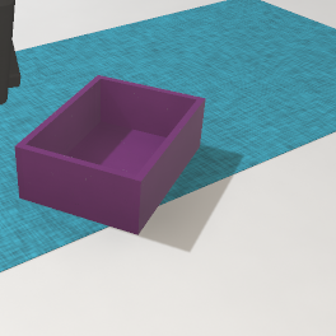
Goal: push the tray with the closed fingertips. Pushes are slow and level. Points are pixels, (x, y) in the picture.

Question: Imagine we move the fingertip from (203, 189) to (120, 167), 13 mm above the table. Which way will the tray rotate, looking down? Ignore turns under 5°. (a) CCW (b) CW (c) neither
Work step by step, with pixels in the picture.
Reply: In the picture, it goes mostly left.
The center of mass is at (115, 152).
The push's line passes below the center of mass.
Pushing left, below the center of mass, turns it clockwise.
Answer: b
